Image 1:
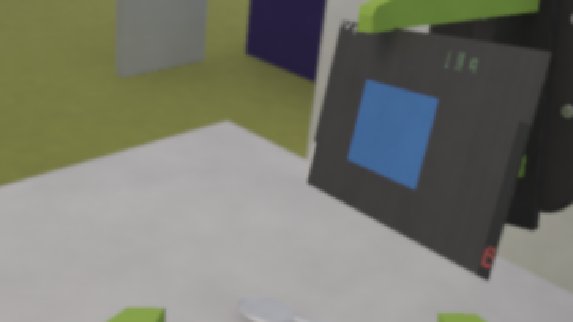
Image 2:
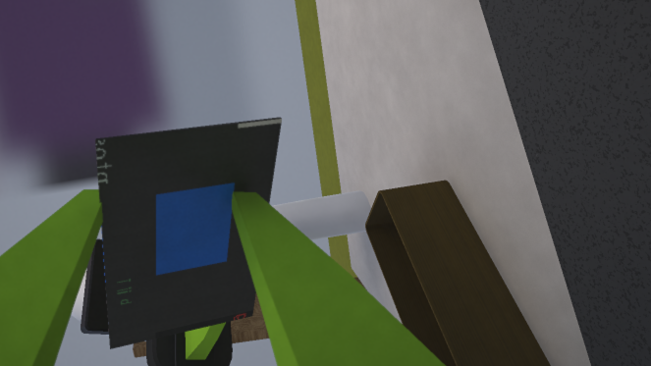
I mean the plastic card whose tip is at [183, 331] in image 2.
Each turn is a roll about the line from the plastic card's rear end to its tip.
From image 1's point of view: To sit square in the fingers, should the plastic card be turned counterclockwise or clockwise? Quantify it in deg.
counterclockwise, 15.2°
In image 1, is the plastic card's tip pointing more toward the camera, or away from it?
toward
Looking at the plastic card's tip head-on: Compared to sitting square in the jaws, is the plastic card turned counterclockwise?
no
